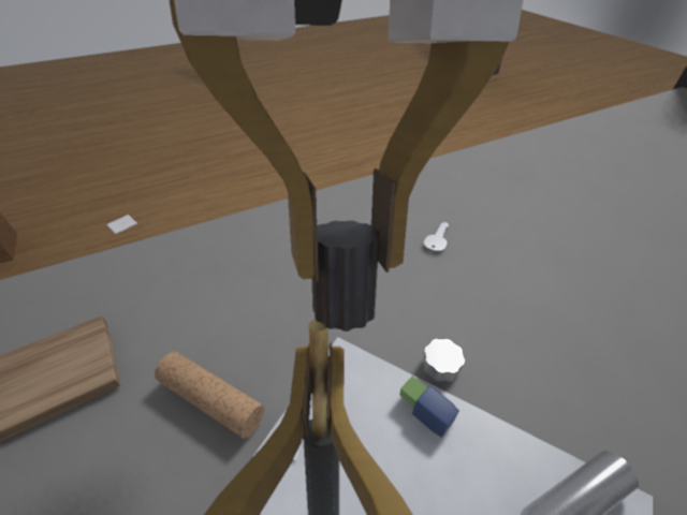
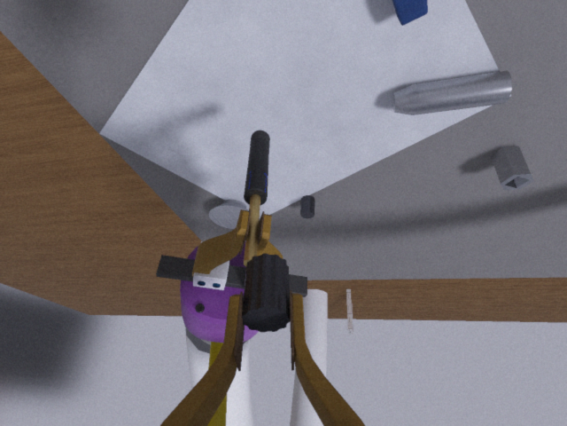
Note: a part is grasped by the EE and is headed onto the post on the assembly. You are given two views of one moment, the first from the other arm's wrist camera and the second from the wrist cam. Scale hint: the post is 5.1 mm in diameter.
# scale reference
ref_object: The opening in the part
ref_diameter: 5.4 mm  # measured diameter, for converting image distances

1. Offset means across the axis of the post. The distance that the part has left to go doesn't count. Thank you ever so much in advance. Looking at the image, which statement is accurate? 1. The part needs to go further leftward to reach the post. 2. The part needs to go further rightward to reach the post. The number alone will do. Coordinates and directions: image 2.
1

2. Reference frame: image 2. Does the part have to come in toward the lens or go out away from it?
out
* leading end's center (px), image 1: (344, 311)
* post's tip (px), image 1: (318, 324)
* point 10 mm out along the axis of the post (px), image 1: (317, 292)
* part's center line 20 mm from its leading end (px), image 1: (344, 242)
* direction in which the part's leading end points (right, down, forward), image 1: [-0.01, 0.89, 0.46]
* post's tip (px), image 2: (249, 263)
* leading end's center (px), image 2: (267, 267)
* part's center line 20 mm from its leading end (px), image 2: (266, 313)
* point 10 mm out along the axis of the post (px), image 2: (248, 284)
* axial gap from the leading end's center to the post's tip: 0.003 m
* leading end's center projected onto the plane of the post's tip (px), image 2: (267, 262)
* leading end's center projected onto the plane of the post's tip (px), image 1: (344, 319)

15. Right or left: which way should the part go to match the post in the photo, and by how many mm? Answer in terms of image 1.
Left, 7 mm

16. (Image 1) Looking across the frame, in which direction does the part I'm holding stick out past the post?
To the right.
